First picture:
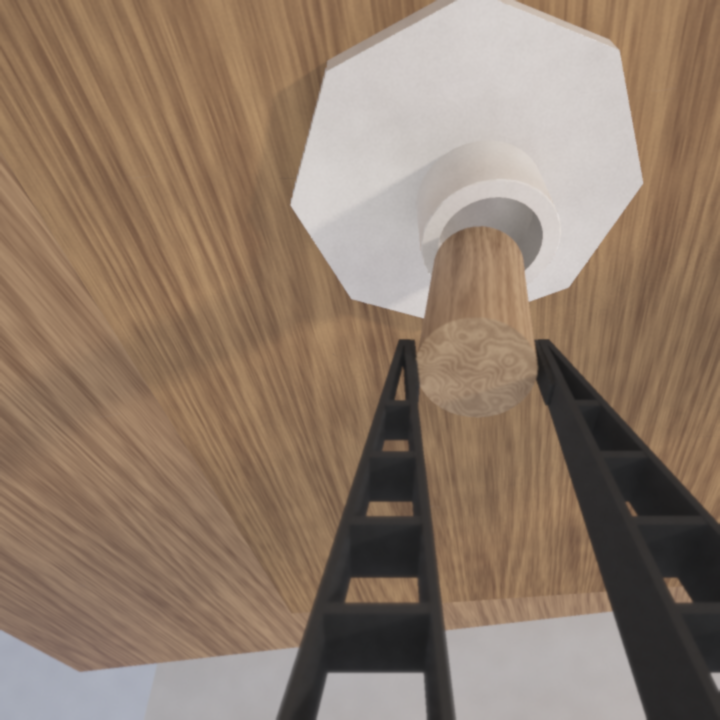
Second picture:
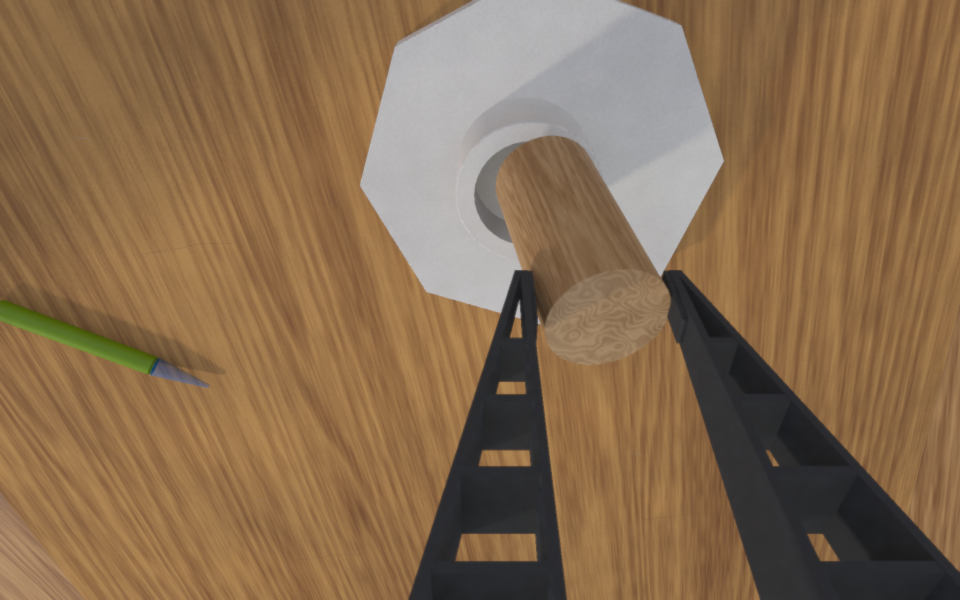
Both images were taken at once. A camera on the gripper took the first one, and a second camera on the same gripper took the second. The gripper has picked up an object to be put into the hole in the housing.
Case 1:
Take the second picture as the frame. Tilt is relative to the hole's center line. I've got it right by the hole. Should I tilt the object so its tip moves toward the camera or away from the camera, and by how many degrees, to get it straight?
Tip away from the camera, 13°
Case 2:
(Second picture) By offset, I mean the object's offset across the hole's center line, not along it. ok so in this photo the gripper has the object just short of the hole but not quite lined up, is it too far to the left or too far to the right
too far to the right
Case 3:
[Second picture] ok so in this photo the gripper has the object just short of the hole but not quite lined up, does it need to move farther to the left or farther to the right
farther to the left
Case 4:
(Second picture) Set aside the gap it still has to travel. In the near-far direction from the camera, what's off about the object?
It's too near the camera.
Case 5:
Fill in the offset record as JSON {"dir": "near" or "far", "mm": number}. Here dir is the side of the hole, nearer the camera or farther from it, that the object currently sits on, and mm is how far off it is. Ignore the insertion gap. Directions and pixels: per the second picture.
{"dir": "near", "mm": 4.8}
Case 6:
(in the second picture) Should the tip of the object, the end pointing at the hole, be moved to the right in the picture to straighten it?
Yes
